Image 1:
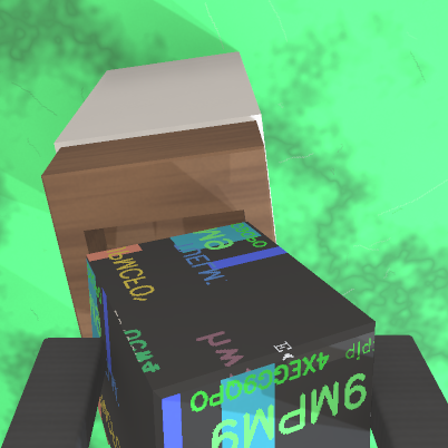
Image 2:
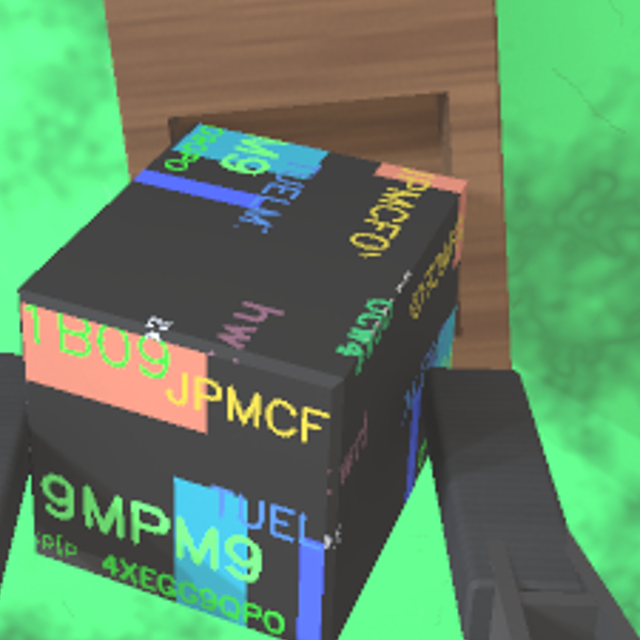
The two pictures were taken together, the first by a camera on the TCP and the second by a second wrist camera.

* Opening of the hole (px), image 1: (176, 289)
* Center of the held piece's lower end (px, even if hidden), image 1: (173, 311)
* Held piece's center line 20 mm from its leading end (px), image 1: (212, 369)
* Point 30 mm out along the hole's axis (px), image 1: (168, 393)
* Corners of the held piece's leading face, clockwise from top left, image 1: (90, 255), (242, 224), (243, 359), (101, 402)
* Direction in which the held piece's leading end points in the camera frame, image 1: [-0.39, -0.19, 0.90]
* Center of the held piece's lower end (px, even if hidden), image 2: (322, 271)
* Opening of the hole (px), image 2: (318, 230)
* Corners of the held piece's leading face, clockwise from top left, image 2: (203, 127), (462, 182), (440, 412), (203, 346)
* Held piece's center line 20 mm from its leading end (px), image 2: (258, 359)
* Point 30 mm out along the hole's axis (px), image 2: (329, 353)
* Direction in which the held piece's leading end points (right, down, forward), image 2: [0.41, -0.40, 0.82]
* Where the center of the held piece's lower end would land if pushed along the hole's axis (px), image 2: (319, 237)
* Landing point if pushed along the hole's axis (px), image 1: (175, 285)
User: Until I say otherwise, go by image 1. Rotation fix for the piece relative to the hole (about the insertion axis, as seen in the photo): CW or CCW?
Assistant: CCW
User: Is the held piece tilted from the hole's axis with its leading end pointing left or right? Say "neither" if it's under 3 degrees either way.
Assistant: Left
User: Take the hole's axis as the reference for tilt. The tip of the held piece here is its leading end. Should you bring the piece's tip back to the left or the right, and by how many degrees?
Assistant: The right, 23°
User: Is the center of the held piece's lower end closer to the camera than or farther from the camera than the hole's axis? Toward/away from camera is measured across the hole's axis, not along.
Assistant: Closer
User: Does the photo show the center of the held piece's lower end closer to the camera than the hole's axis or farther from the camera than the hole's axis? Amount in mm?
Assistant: 1.0 mm closer
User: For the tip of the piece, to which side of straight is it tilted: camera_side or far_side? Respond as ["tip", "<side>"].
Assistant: ["tip", "far_side"]
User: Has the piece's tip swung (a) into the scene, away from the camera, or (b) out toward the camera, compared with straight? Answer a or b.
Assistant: a
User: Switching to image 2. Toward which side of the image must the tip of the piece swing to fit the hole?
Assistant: Left
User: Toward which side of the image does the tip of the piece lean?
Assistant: Right
